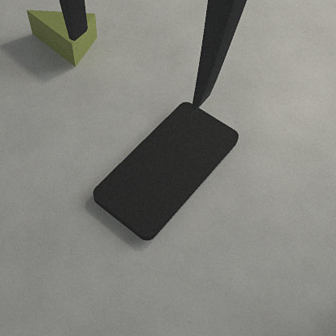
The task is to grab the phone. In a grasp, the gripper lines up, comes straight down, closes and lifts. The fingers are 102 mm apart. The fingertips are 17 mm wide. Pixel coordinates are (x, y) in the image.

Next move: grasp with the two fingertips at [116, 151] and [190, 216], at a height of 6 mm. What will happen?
It's held firmly, and lifts cleanly.
